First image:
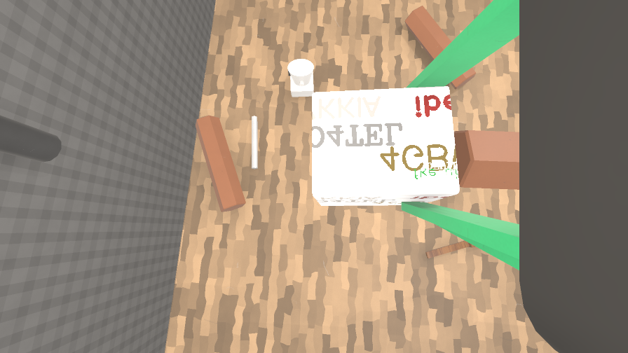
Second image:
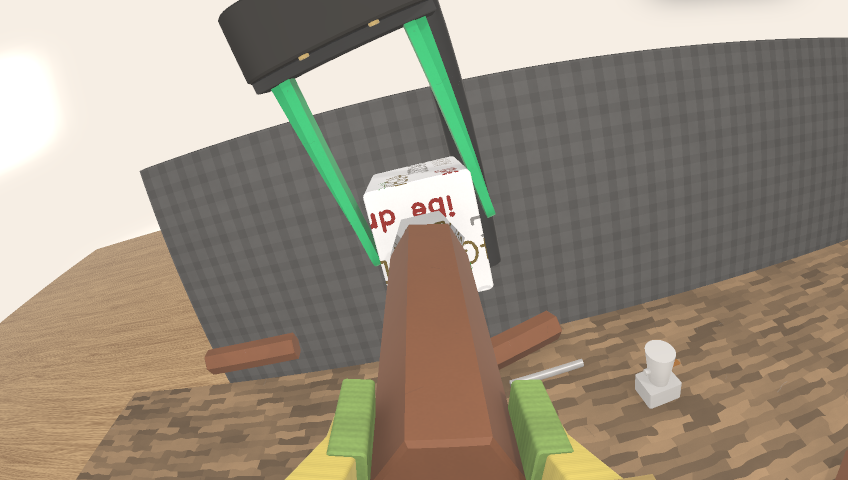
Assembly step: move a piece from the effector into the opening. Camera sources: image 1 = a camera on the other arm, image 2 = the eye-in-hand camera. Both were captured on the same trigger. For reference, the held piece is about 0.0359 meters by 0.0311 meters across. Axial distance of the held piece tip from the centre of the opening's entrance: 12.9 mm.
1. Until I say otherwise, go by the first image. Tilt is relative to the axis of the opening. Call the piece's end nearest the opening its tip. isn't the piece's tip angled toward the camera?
yes

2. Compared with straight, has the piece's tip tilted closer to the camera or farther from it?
Closer to the camera.
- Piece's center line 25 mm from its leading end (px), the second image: (430, 278)
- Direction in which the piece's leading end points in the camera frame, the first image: [-1.00, -0.04, 0.01]
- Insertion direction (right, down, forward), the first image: [-1.00, 0.02, 0.09]
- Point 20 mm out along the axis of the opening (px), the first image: (467, 157)
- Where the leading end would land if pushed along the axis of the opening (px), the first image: (431, 158)

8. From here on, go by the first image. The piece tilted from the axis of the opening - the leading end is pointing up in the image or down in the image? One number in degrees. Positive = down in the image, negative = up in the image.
-4

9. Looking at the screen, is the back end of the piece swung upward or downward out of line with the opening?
downward
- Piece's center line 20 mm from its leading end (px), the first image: (489, 159)
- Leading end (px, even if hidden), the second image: (429, 254)
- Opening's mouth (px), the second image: (427, 246)

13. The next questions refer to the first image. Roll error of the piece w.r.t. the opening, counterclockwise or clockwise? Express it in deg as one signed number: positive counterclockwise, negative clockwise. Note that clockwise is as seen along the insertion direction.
-12
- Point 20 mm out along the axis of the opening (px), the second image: (429, 259)

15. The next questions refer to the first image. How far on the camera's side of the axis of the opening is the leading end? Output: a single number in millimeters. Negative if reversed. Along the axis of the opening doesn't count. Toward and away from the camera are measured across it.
-0.2
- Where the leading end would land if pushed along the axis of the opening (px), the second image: (427, 247)
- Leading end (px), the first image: (454, 158)
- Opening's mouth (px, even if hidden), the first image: (431, 158)

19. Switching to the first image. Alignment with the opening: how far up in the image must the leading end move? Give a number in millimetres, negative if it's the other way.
0.1

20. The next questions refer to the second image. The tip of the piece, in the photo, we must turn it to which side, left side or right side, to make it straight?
left
